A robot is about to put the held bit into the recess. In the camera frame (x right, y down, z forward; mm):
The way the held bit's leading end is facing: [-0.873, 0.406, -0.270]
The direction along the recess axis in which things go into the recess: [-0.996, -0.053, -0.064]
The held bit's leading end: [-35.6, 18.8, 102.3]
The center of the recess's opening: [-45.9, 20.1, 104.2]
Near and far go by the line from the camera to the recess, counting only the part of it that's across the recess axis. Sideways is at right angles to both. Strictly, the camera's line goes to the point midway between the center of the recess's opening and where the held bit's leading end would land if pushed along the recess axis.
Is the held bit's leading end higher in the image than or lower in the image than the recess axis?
Higher
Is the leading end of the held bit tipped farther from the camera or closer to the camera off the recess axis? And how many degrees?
Closer, 8°
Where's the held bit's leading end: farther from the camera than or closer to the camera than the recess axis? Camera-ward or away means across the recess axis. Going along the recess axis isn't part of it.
Closer
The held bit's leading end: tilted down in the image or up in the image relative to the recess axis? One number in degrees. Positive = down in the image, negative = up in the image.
29
